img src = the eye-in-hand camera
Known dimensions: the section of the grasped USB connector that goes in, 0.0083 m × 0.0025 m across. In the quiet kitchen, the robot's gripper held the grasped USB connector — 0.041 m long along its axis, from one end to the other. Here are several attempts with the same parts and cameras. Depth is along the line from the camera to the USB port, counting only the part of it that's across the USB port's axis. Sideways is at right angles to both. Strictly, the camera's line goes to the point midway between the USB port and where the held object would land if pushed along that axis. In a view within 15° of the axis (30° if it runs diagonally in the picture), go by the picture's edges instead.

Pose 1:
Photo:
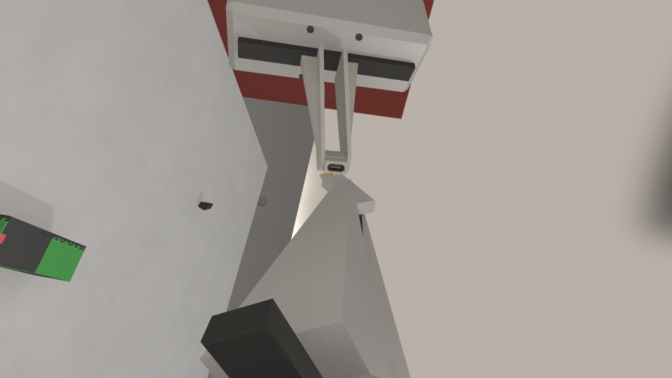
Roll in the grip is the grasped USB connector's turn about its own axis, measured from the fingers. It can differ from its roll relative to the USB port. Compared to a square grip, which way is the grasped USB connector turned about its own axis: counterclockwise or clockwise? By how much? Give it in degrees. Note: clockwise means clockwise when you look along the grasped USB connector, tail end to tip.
Clockwise, 25.3°

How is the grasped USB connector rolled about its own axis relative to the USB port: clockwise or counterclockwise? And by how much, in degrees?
Counterclockwise, 3.4°

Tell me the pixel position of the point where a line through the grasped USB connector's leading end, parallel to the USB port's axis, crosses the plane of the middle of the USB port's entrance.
(324, 170)

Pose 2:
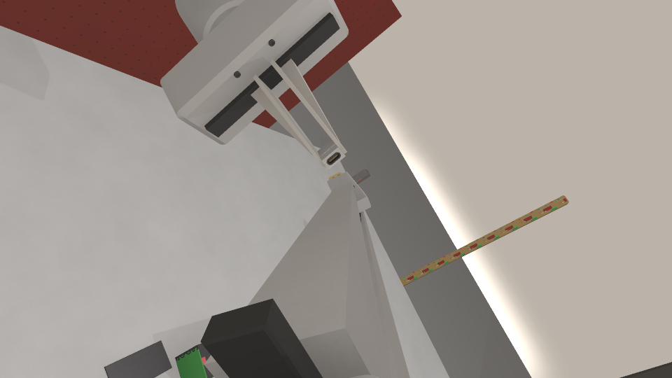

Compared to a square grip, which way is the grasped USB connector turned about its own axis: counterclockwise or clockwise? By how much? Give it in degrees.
Counterclockwise, 0.1°

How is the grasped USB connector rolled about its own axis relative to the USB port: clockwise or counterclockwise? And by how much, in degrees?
Clockwise, 16.8°

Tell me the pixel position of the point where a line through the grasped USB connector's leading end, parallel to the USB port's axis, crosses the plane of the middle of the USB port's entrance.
(328, 162)

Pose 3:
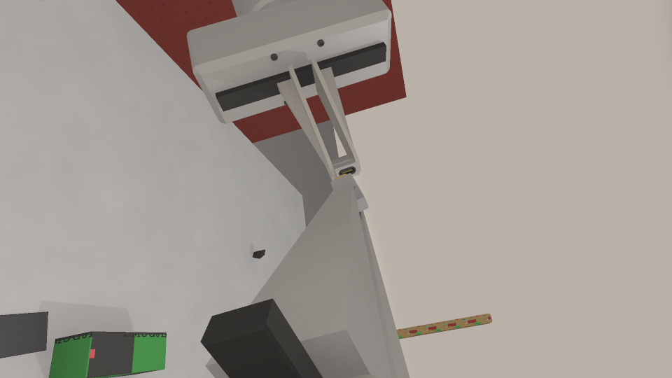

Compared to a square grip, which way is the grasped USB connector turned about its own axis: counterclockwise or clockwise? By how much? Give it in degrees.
0.0°

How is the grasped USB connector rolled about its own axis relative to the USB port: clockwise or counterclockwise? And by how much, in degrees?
Counterclockwise, 6.9°

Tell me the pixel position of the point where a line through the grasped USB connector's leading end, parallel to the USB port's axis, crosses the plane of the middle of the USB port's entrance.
(339, 175)

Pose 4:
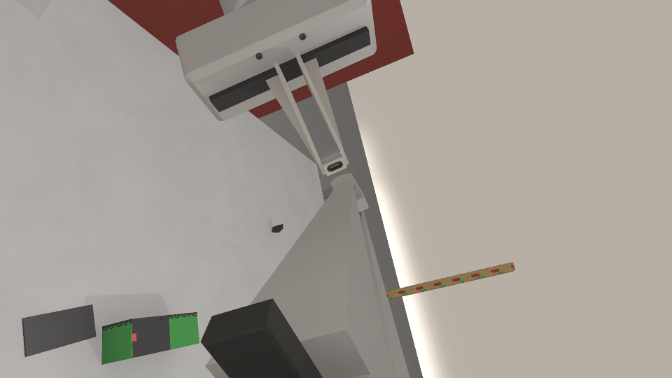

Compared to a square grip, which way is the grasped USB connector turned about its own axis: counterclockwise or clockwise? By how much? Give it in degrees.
0.0°

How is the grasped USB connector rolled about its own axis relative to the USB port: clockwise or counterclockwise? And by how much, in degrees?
0.0°

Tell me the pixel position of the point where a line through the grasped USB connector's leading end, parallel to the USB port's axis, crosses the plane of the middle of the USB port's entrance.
(335, 166)

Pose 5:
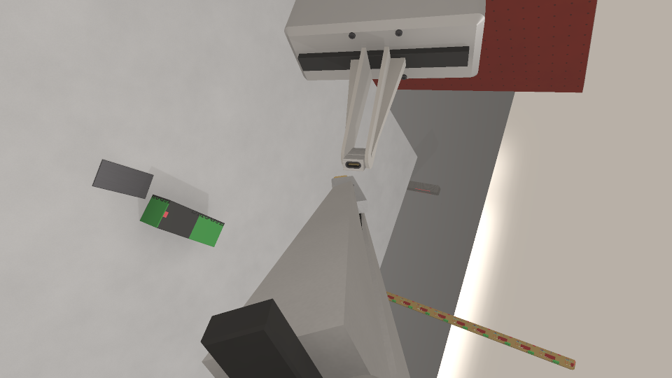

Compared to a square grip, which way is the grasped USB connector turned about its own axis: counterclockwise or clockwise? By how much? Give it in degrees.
Clockwise, 17.7°

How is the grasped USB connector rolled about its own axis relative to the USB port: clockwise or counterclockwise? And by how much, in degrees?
Counterclockwise, 1.1°

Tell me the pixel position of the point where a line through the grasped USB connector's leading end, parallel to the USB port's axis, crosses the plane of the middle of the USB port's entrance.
(352, 162)

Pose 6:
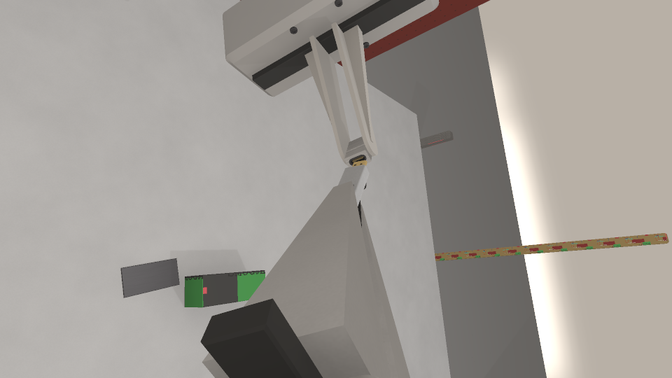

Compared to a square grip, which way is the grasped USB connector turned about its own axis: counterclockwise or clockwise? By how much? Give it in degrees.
Clockwise, 1.6°

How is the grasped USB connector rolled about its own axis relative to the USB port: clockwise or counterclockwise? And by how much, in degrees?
Clockwise, 6.8°

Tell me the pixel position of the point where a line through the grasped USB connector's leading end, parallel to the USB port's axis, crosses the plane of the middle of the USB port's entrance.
(361, 159)

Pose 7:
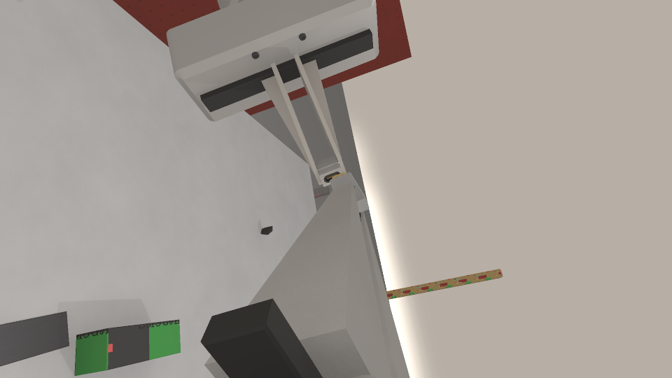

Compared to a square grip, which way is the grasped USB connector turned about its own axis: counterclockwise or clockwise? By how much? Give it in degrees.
Clockwise, 3.1°

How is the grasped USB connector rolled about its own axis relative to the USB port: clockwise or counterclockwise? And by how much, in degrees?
Clockwise, 0.6°

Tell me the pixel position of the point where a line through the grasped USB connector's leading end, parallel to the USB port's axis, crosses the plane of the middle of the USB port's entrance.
(337, 172)
